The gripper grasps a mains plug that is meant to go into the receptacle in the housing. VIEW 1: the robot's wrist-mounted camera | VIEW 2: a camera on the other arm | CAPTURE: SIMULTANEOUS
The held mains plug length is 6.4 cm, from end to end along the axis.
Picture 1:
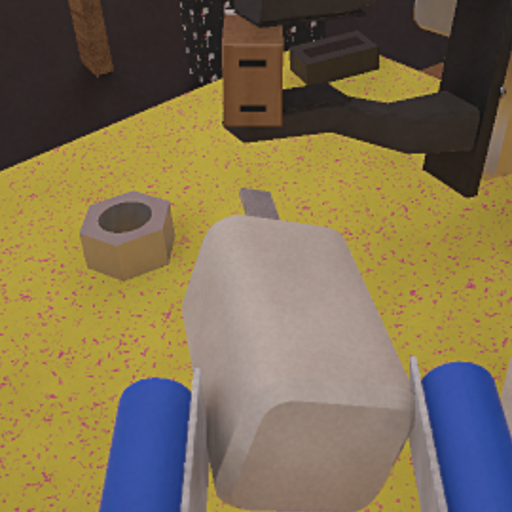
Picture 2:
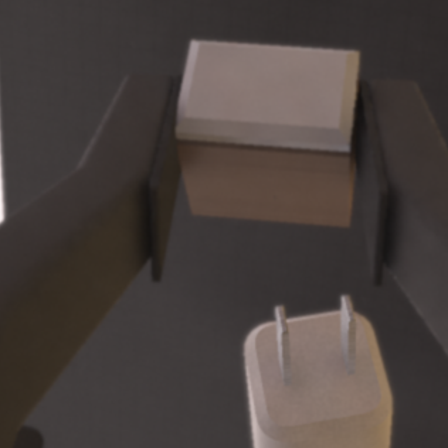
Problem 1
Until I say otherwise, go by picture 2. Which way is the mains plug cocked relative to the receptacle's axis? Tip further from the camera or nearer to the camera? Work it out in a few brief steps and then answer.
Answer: Tip at (315, 313)
50 mm back along its center line: (318, 446)
If it were straight, that would be at (321, 404)
The difference has a component of 42.8 px nearer to the camera
At about 4.44 px/mm, that's 42.8 / 4.44 = 9.6 mm
Its rear end leans asin(9.6 / 50) = 11° that way, so its tip points further from the camera
Final answer: Further

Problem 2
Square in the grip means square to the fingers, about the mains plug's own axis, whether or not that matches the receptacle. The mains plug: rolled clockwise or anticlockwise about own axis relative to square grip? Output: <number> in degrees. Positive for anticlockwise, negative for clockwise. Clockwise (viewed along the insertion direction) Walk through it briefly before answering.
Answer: Across its tip, its midline runs from (278, 319) to (352, 307)
Square in the fingers, that would run from (278, 308) to (353, 318)
So it's rolled about 21° clockwise
Final answer: -21

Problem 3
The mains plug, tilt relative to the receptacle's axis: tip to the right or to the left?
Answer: Right

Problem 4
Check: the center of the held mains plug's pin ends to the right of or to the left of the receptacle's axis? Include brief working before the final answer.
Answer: Tip at (315, 313), receptacle at (276, 177)
Gap along the axis ≈ 51.0 mm
Pushed straight in, it lands at (307, 173)
Its miss has a component of 30.7 px to the right
Scale that way ≈ 6.71 px/mm
Offset = 30.7 / 6.71 = 4.6 mm
Final answer: Right

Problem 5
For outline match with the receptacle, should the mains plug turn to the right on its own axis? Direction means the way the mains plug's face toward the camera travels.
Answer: No

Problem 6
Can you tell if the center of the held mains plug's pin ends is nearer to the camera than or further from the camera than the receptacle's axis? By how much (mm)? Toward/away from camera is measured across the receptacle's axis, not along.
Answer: 0.2 mm further

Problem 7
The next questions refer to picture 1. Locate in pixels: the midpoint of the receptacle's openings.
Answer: (252, 86)

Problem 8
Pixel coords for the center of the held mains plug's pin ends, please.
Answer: (245, 217)

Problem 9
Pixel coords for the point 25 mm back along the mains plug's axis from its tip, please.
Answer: (269, 294)

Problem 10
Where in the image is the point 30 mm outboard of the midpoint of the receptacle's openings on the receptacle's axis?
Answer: (251, 146)

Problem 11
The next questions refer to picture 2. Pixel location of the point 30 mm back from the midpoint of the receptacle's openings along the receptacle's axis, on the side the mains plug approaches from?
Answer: (286, 266)

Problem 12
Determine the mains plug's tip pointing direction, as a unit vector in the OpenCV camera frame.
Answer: [-0.02, -0.71, -0.71]

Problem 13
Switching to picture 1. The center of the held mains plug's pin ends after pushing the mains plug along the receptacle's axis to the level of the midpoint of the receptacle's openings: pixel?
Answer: (248, 102)

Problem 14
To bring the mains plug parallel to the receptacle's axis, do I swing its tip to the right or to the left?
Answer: Right

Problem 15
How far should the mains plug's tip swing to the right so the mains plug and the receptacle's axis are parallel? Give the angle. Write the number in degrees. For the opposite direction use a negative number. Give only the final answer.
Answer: +11
